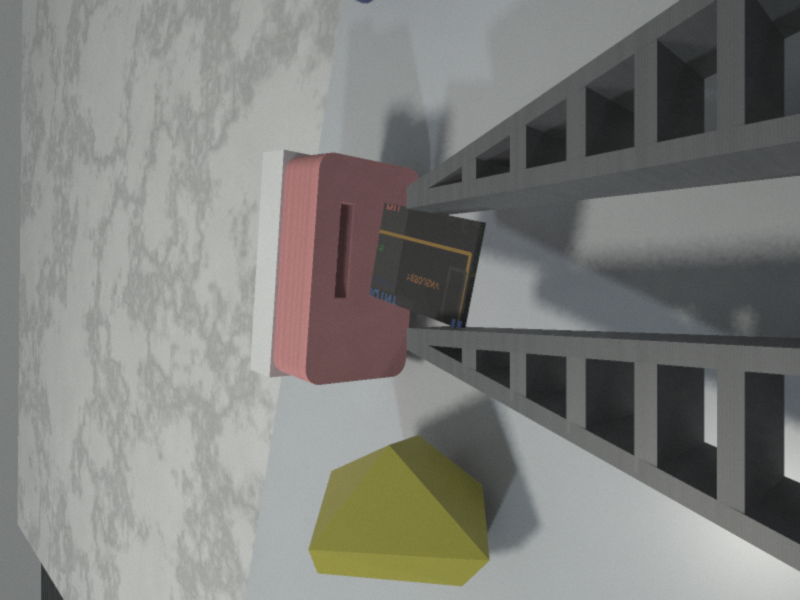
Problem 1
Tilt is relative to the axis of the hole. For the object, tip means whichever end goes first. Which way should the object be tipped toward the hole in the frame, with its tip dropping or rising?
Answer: dropping
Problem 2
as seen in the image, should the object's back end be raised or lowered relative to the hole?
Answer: it should be raised.
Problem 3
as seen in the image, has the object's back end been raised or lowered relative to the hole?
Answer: it's been lowered.
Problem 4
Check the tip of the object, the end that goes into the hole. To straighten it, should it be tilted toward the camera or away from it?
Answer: Away from it
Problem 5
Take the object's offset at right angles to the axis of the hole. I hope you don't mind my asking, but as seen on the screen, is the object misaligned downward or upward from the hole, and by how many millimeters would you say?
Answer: Upward, 1.3 mm
